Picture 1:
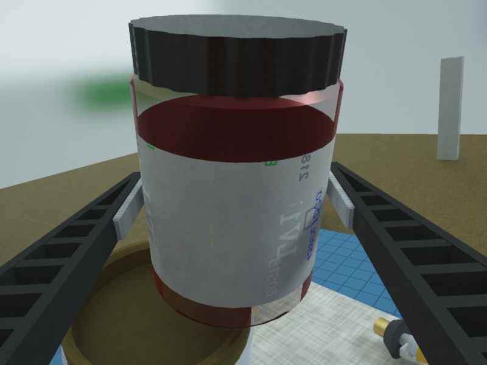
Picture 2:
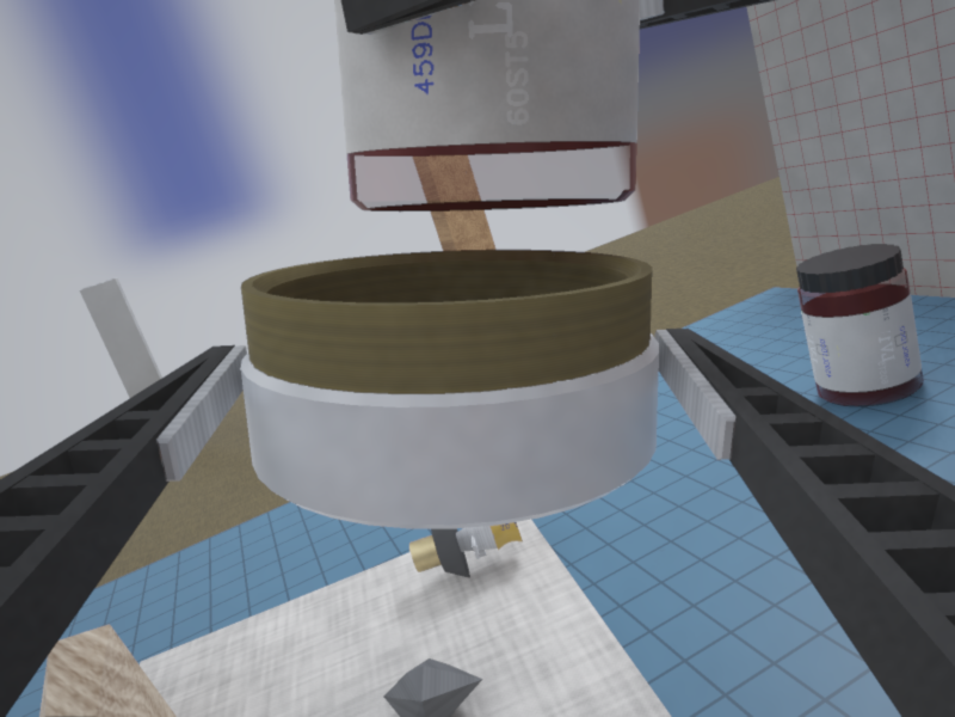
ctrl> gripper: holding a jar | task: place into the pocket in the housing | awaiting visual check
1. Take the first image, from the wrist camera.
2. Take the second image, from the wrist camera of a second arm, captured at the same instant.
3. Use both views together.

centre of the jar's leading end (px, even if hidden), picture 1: [233, 266]
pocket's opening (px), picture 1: [159, 295]
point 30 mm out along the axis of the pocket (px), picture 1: [152, 232]
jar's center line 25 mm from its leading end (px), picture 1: [234, 212]
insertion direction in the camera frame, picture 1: [-0.03, 0.87, 0.49]
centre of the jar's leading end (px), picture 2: [492, 204]
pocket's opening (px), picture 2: [448, 269]
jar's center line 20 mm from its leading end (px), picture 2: [489, 104]
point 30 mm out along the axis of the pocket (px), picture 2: [440, 91]
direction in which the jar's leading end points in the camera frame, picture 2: [0.03, 0.97, 0.25]
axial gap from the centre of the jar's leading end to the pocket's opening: 1.02 cm
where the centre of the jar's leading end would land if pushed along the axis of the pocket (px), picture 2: [493, 252]
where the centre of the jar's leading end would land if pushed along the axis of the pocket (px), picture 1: [232, 285]

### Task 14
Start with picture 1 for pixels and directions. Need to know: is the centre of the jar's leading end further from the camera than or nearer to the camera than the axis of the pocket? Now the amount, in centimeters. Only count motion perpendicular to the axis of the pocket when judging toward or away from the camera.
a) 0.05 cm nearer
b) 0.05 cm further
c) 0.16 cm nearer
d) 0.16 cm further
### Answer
d

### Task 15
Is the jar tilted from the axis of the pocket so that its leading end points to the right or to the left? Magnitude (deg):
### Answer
0 degrees

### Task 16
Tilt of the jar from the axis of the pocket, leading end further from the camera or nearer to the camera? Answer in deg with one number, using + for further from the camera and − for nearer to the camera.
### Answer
0
